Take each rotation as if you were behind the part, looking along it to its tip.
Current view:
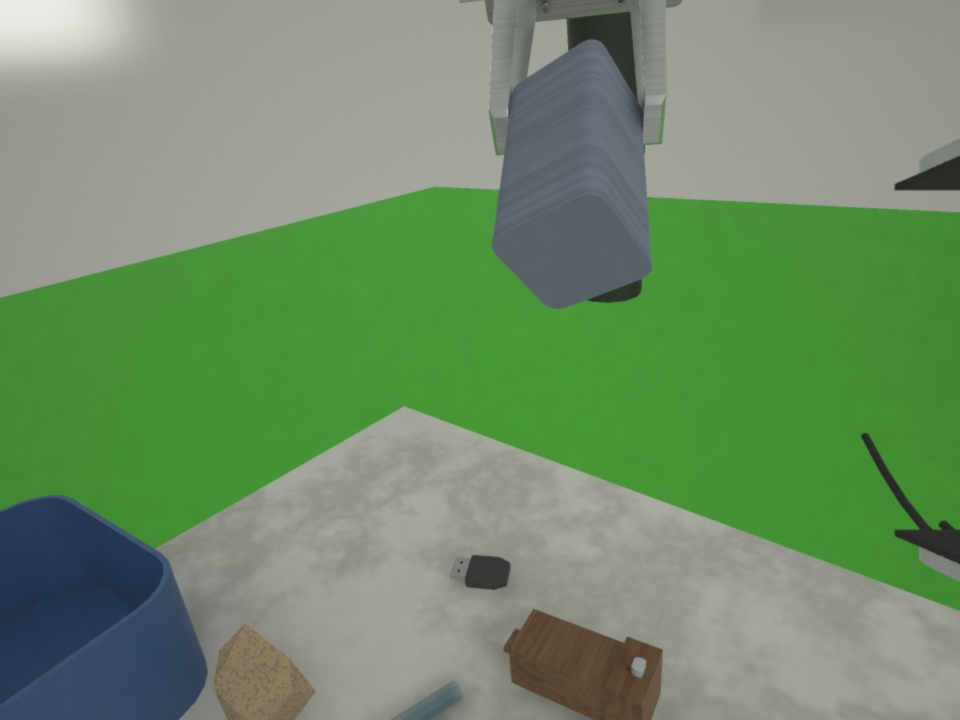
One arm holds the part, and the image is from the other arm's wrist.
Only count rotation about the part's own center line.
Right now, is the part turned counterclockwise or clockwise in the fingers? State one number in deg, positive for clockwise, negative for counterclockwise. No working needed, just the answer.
29

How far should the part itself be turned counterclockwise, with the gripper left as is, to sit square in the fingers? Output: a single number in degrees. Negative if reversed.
29
